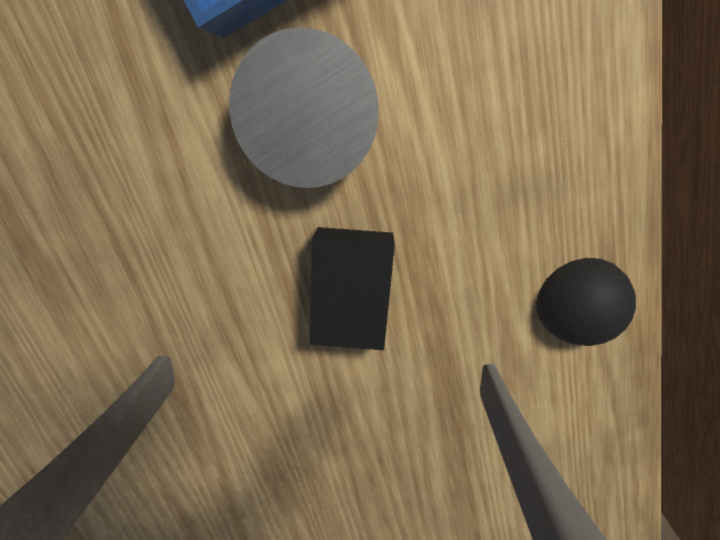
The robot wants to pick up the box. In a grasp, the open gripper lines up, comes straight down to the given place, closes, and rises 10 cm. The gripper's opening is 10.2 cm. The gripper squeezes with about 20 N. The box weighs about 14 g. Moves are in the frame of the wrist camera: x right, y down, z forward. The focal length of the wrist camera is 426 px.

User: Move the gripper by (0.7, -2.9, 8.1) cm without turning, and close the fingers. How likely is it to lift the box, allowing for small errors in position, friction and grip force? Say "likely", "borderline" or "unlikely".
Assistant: borderline

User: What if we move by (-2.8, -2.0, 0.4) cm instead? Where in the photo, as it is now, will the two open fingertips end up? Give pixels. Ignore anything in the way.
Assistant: (97, 309) and (395, 315)

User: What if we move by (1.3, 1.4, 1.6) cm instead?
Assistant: (227, 398) and (504, 405)
